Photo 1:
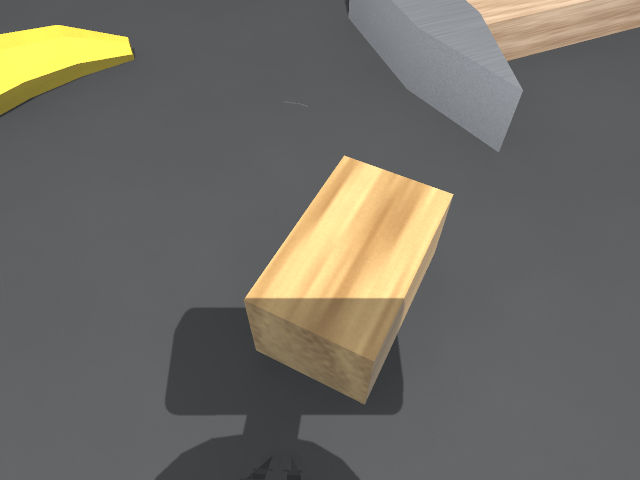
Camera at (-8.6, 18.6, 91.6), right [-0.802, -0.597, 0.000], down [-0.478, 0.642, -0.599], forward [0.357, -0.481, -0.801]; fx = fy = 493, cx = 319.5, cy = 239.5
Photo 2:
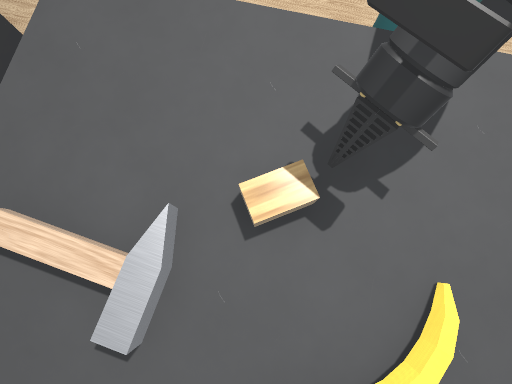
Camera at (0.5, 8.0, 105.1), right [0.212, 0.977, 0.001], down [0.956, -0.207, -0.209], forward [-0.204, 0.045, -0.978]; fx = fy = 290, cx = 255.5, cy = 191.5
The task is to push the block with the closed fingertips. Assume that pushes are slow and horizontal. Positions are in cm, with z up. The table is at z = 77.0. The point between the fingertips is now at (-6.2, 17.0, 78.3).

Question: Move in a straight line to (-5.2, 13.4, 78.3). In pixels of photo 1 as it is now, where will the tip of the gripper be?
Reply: (333, 345)

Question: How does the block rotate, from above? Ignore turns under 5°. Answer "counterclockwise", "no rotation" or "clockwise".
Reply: no rotation

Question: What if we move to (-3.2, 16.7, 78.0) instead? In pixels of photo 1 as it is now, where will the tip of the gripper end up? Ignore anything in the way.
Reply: (202, 397)

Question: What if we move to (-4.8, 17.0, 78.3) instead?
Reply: (240, 438)

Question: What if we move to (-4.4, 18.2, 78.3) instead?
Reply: (195, 470)

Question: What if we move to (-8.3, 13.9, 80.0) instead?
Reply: (431, 403)
